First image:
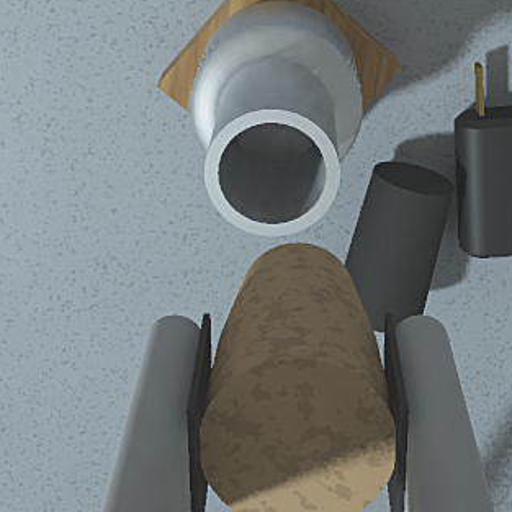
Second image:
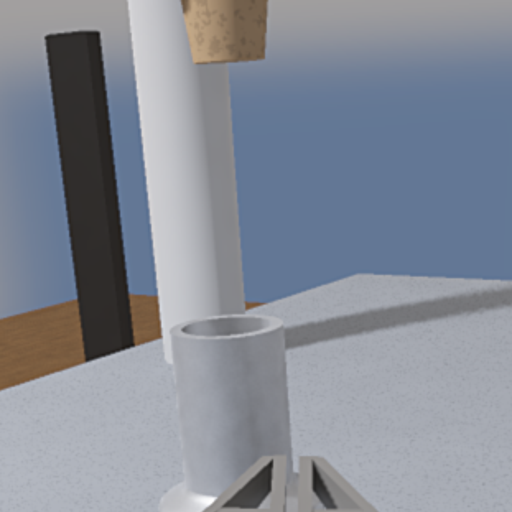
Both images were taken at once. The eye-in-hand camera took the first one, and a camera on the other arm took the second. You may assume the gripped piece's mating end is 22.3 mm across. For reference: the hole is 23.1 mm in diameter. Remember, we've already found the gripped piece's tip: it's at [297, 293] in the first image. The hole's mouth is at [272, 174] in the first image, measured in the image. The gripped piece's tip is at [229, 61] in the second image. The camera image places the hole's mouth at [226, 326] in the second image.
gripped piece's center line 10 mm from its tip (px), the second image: [225, 16]
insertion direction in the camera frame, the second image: [0.06, 0.95, 0.31]
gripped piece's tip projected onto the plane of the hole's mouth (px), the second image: [249, 321]
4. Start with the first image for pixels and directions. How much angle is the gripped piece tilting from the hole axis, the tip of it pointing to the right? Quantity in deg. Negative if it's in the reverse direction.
0
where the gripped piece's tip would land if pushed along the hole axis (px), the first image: [297, 154]
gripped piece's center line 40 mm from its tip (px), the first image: [297, 446]
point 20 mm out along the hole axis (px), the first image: [269, 210]
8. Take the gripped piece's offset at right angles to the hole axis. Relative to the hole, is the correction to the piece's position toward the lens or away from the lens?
Away from the lens
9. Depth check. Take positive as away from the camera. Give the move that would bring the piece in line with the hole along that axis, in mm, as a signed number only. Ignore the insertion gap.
+5
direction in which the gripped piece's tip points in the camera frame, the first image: [0.00, -0.32, 0.95]
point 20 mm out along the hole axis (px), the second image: [220, 247]
